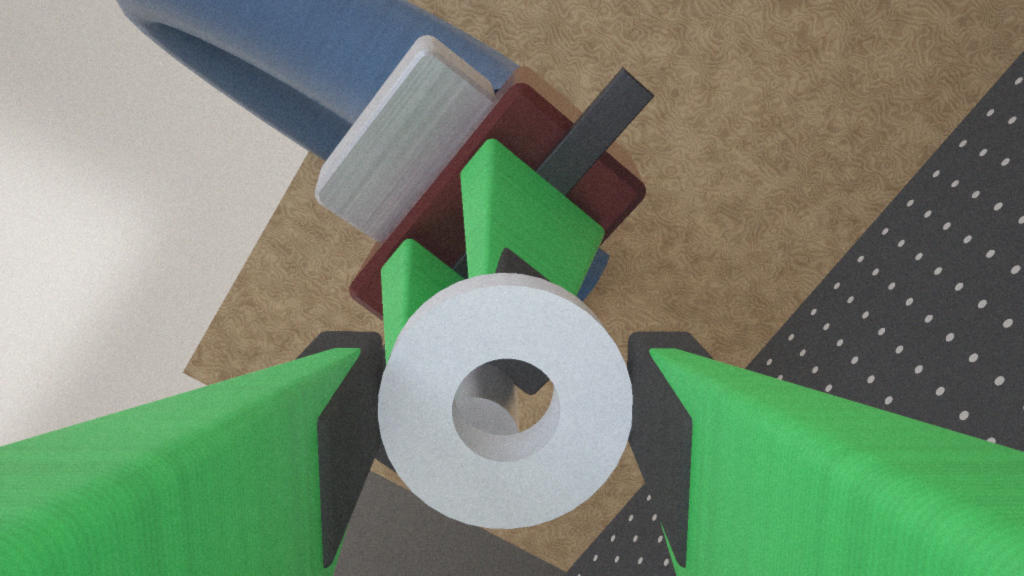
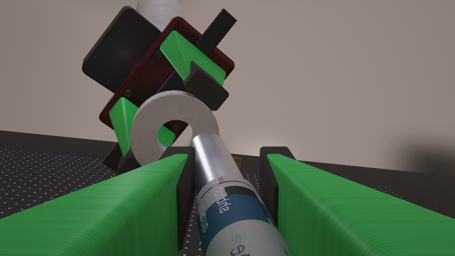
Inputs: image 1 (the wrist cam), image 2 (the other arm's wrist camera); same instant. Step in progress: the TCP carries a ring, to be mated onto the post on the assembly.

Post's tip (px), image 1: [474, 440]
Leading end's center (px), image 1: [503, 388]
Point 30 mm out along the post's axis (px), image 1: [465, 526]
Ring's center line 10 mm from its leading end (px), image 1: [506, 409]
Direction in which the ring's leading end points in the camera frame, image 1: [-0.05, -0.19, 0.98]
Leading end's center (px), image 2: [176, 138]
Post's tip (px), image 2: [207, 150]
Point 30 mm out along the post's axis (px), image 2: [199, 129]
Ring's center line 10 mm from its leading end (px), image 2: [174, 132]
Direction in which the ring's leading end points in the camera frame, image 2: [0.20, 0.24, -0.95]
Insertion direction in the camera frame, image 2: [0.18, 0.28, -0.94]
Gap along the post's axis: 7.1 mm
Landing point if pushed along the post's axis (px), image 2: [176, 143]
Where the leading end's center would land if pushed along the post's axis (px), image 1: [503, 374]

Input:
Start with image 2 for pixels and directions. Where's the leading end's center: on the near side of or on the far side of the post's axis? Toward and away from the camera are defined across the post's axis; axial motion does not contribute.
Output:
Near side

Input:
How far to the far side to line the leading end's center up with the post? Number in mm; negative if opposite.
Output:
6.0

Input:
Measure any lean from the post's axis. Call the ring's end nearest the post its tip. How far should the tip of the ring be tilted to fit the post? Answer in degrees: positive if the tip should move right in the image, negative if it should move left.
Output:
-1.6°

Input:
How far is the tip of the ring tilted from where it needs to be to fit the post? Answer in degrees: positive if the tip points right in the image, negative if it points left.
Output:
+1.6°
